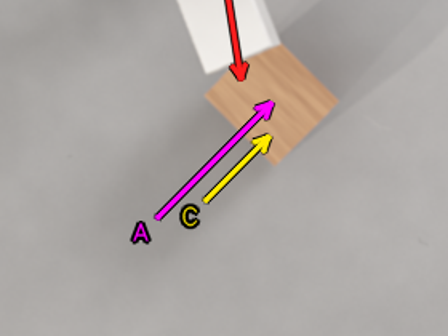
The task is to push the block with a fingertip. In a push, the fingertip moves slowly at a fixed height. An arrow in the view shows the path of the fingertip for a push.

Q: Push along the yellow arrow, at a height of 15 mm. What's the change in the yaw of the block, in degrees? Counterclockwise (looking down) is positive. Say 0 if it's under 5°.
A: 7
